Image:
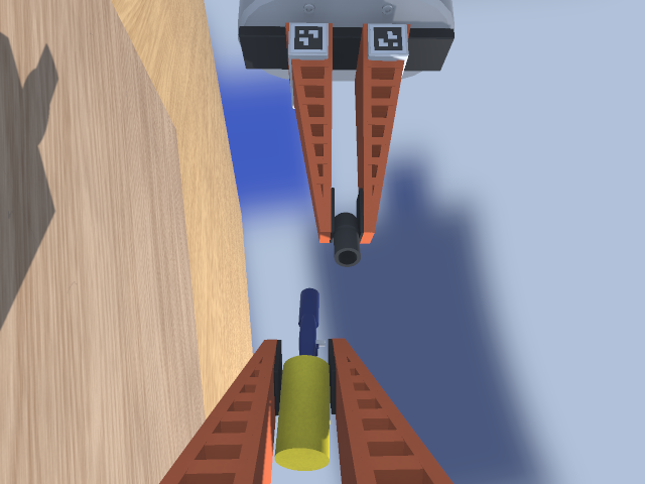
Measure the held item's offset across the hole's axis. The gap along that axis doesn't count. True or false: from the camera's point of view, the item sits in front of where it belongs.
False

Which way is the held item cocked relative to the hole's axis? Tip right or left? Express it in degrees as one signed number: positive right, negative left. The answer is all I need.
1.2

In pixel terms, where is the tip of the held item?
(310, 294)

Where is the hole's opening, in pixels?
(347, 257)

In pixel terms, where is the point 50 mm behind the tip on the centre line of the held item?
(303, 419)

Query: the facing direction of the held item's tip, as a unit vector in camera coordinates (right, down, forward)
[0.04, -0.66, 0.75]

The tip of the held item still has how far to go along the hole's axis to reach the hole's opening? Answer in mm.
11.9 mm

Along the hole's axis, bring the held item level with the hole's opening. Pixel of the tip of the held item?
(310, 272)
